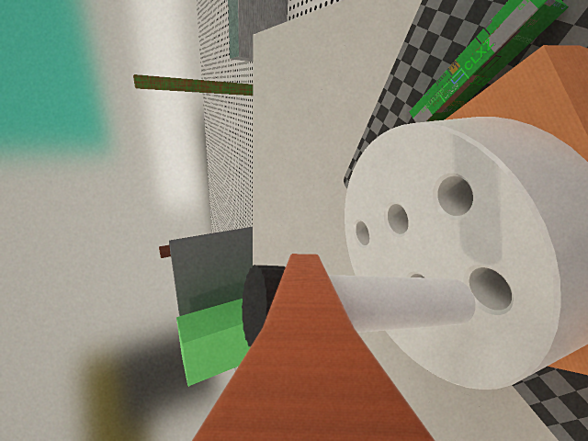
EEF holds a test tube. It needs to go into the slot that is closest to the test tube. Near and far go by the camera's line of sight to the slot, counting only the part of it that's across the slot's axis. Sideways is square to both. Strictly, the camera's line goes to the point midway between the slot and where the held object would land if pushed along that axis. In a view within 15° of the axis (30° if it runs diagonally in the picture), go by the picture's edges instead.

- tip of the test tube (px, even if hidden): (454,301)
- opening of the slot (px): (486,289)
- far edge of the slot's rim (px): (470,295)
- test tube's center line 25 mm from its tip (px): (419,301)
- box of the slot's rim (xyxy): [466, 268, 509, 311]
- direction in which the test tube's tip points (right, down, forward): [0.90, 0.11, 0.42]
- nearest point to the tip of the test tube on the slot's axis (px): (454,301)
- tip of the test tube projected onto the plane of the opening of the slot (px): (486,289)
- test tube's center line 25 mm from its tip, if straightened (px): (415,315)
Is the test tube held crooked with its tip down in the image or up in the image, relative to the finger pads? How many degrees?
down, 12 degrees
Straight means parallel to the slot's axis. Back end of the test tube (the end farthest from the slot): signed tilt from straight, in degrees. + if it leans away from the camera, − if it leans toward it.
-15°
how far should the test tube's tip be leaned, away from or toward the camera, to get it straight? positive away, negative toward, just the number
-15°
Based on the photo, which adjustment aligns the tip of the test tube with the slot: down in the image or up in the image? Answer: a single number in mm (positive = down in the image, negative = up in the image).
0.1
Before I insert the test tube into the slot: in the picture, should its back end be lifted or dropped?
Dropped
